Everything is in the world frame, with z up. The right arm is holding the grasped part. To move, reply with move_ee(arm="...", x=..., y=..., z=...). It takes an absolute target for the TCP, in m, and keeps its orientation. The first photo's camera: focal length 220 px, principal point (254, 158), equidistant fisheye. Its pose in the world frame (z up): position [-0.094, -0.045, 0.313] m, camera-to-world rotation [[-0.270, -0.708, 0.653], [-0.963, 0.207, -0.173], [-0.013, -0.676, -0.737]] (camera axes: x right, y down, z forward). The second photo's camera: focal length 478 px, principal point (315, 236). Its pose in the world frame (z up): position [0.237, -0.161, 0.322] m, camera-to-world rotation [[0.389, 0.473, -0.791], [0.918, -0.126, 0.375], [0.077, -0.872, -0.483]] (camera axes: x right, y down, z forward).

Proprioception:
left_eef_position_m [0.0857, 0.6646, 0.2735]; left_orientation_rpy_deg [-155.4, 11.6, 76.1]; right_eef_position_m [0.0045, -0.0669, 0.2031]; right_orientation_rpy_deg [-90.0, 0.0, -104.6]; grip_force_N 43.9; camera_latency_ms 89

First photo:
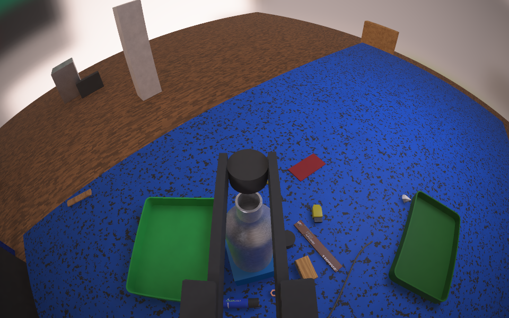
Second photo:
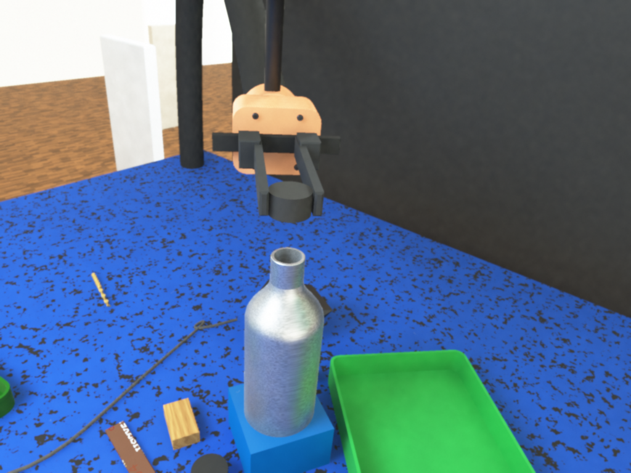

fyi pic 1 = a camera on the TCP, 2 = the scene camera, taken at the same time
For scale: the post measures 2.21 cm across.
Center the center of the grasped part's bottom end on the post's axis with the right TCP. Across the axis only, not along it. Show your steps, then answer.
Now at [0.0045, -0.0669, 0.2031]
Move by [0.0007, 0.0006, 0.0000]
x: 0.0045 + 0.0007 = 0.0052
y: -0.0669 + 0.0006 = -0.0663
z: 0.2031 + 0.0000 = 0.2031
Final answer: move_ee(arm="right", x=0.0052, y=-0.0663, z=0.2031)
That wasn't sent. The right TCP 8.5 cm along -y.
move_ee(arm="right", x=0.0045, y=-0.1519, z=0.2031)
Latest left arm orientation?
[-155.4, 11.6, 76.1]
